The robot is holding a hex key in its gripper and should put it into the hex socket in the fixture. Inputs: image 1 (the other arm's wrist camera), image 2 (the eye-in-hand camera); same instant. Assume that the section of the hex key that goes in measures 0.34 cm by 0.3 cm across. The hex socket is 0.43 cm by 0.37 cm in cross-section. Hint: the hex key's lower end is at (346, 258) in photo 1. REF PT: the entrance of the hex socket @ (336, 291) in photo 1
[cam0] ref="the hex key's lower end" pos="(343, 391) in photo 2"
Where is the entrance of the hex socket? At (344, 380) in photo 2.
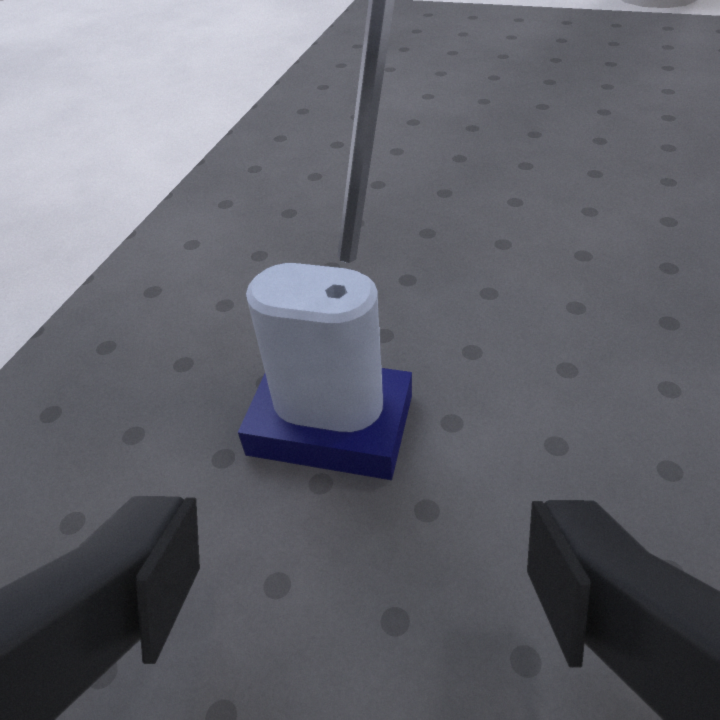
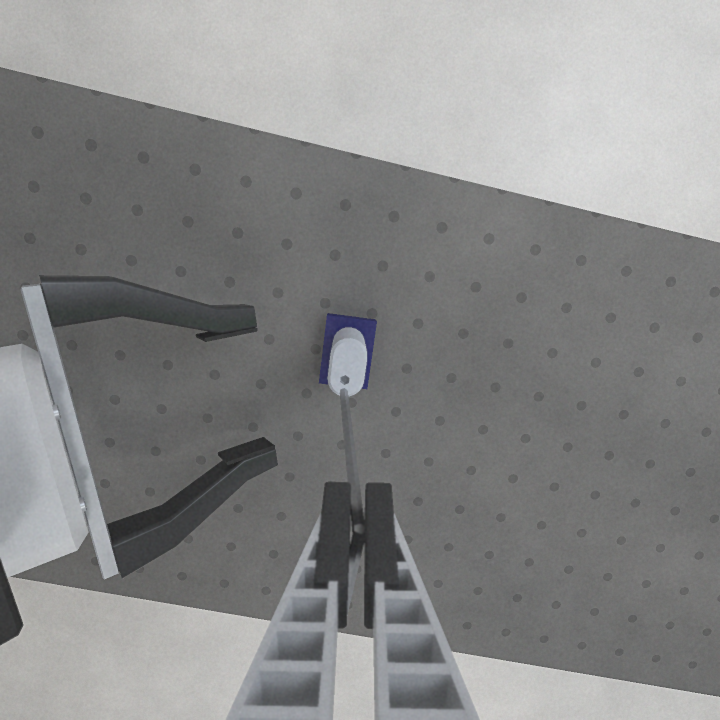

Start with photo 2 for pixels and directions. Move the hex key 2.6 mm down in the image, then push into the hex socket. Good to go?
No. That move goes the wrong way. Swing the hex key's tail end 3 degrees left and 10 degrees up in the image, pivoting on its tip. Shift the hex key 2.6 mm up in the image. Then guide it straight in.

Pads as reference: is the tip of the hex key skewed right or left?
left

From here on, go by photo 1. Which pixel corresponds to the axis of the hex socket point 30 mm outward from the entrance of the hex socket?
(318, 139)

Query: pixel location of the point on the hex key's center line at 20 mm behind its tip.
(361, 151)

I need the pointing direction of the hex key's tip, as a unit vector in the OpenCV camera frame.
[-0.13, 0.72, 0.68]

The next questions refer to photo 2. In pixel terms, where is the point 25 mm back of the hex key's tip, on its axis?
(347, 423)

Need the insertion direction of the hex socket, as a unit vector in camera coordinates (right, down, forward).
[-0.03, -0.21, 0.98]

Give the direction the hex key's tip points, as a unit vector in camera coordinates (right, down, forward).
[-0.08, -0.38, 0.92]

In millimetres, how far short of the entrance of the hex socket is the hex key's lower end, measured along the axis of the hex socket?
8.1 mm

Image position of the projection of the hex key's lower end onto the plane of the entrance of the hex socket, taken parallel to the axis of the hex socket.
(343, 386)

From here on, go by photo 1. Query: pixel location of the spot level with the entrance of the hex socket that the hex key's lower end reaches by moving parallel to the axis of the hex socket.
(349, 293)
